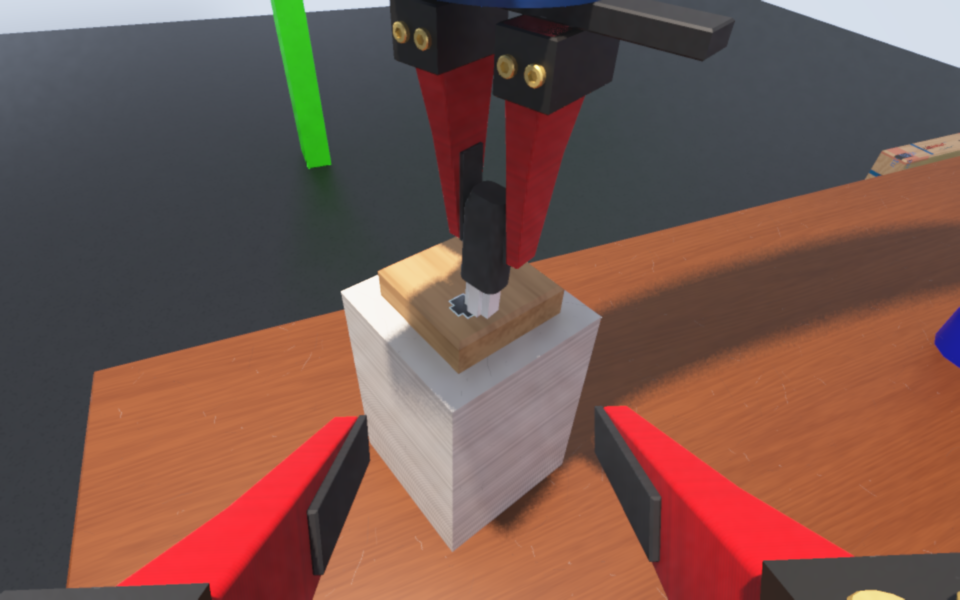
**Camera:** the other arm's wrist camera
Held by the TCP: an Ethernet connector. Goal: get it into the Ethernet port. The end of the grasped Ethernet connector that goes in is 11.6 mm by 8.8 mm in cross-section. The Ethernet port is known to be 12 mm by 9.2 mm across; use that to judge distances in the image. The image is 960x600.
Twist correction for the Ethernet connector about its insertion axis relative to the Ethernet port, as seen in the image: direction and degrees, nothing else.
clockwise 10°
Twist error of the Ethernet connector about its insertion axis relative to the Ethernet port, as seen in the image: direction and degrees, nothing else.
counterclockwise 10°
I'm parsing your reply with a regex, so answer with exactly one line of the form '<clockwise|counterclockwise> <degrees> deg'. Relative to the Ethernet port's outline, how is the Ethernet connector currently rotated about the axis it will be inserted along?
counterclockwise 10 deg
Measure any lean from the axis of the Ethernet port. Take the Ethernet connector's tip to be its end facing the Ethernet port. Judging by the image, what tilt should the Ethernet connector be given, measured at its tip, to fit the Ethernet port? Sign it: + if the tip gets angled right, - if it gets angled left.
2°
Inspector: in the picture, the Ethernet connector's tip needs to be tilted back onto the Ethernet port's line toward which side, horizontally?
Right
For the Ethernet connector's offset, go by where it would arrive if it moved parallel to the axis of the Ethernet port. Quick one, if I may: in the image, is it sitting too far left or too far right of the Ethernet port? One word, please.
right
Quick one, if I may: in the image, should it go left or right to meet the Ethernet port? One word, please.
left
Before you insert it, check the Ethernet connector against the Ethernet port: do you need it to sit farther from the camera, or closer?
Farther
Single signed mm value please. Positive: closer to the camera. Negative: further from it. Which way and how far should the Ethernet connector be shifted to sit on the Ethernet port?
-8.1
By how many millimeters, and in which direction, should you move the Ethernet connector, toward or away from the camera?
8.1 mm away from the camera
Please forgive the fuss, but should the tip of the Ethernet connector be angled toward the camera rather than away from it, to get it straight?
Yes
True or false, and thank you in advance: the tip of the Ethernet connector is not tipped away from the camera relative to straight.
False
